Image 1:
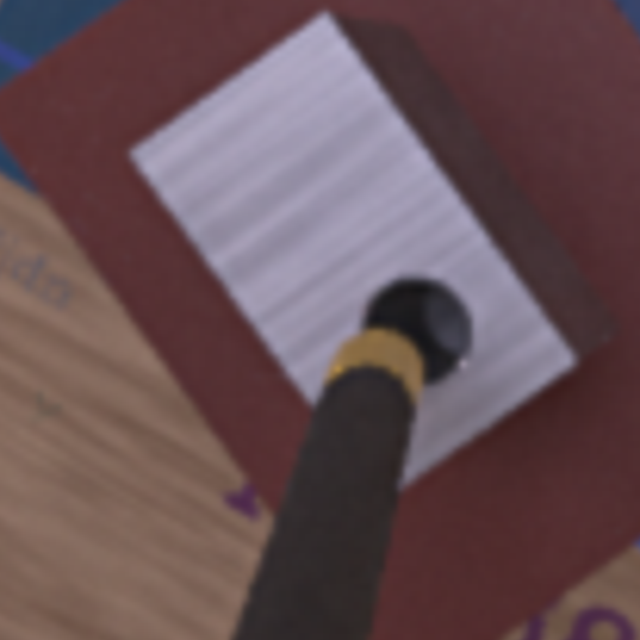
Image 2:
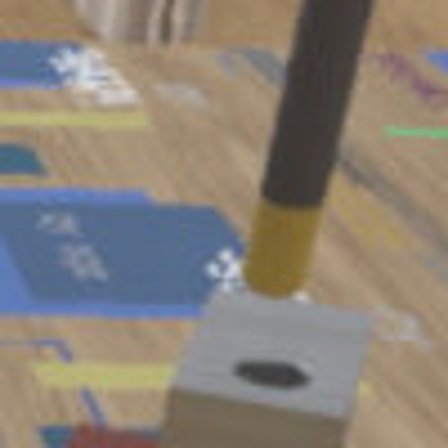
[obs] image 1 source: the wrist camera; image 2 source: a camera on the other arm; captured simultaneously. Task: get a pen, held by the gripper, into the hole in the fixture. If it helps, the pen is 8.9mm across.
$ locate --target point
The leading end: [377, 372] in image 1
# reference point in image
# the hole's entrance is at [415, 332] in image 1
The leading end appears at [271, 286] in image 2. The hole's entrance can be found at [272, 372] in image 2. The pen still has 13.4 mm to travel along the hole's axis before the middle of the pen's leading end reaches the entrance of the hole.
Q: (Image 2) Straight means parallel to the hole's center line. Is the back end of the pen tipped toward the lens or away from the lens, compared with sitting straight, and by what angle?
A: Toward the lens, 12°
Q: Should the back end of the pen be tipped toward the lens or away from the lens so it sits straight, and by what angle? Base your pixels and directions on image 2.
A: Away from the lens, 12°
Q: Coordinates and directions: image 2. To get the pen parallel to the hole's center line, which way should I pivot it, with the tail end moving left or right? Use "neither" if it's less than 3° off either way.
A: neither
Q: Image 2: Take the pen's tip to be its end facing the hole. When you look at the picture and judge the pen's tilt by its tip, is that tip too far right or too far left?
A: The tip is too far left.
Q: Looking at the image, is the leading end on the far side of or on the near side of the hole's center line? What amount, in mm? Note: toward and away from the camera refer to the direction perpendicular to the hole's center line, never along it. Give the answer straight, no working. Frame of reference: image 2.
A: 1.5 mm to the near side
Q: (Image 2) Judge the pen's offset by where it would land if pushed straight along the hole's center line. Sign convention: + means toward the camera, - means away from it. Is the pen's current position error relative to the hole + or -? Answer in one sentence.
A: The error is +.
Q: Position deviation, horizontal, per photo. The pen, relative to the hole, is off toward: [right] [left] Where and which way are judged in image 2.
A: Left
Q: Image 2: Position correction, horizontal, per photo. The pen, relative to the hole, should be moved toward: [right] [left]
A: Right
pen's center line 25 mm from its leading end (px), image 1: [357, 442]
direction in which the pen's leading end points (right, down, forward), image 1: [-0.16, -0.15, 0.98]
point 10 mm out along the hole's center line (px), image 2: [285, 307]
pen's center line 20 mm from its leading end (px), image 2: [300, 159]
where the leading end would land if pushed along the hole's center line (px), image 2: [254, 373]
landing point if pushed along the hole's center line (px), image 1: [406, 358]
